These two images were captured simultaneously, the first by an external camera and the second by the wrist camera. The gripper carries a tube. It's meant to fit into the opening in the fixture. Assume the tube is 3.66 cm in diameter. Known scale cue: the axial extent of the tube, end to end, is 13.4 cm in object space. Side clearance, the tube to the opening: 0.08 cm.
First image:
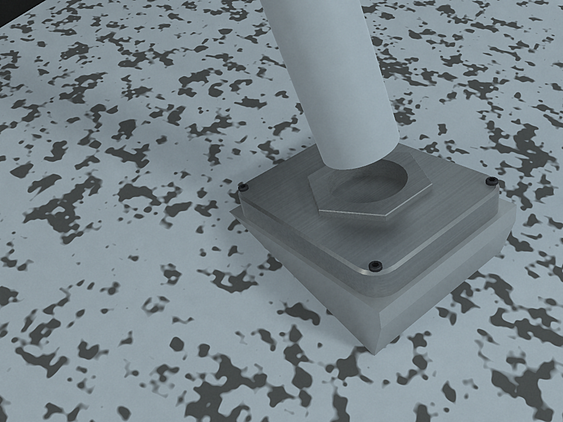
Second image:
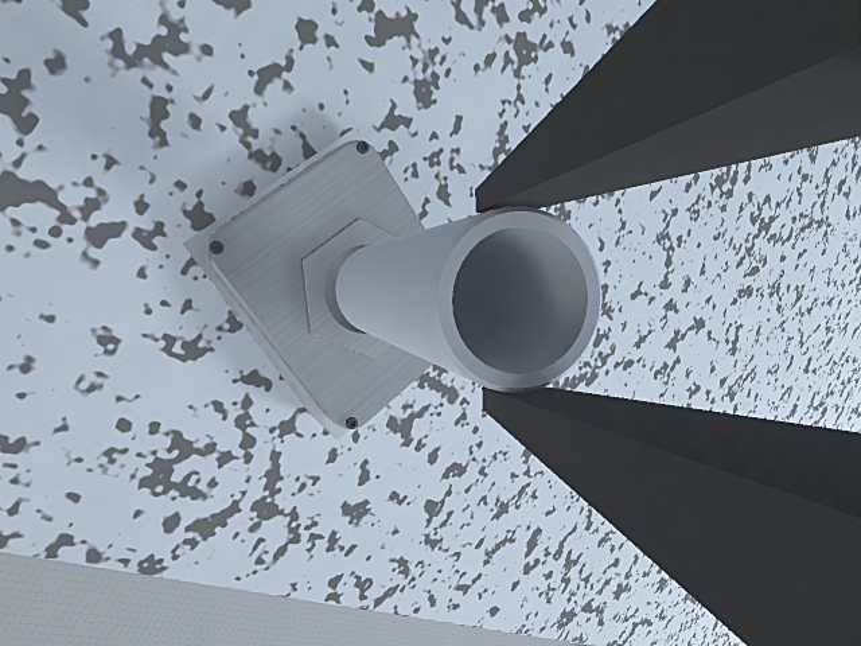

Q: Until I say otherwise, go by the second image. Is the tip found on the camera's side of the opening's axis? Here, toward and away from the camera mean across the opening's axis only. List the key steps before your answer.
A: The second image: tip at x=381, y=289, opening at x=367, y=289
The first image: tip at x=360, y=146, opening at x=366, y=179
Let g be the gap along the axis, d the offset away from the second image's camera, and s the offset downward in the second image
s ≈ -0.5 mm
In the second image it looks 5.5 mm out along the axis: 0.36 g + 0.93 d = 5.5
In the first image it looks 15.5 mm out along the axis: 0.84 g - 0.01 d - 0.54 s = 15.5
Solving: g = 18.1 mm, d = -1.1 mm
Answer: yes

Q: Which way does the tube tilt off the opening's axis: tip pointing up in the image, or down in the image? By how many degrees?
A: 0°

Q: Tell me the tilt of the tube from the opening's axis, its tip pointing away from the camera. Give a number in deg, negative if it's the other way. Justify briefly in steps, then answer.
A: If it were straight, the tube would be seen about 23° from end-on
It's seen about 12° from end-on
Its tail end leans 23 - 12 = 11° towards the camera, so its tip points away from the camera
Answer: 11

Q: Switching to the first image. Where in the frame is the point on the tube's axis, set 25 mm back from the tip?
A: x=343, y=98

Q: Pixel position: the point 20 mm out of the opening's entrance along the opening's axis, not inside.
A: x=362, y=142

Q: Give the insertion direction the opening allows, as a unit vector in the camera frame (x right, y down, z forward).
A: [0.18, 0.81, 0.56]

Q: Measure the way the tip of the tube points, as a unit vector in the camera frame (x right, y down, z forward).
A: [0.36, 0.78, 0.51]

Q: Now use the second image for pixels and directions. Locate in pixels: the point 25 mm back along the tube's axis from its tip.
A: x=395, y=290

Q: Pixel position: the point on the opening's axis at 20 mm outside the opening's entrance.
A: x=385, y=291

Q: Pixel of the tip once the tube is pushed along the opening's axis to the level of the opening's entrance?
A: x=365, y=287

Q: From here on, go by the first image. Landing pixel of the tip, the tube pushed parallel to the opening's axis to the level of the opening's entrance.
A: x=364, y=179

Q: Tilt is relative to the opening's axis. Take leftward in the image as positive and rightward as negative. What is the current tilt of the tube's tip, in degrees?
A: -11°
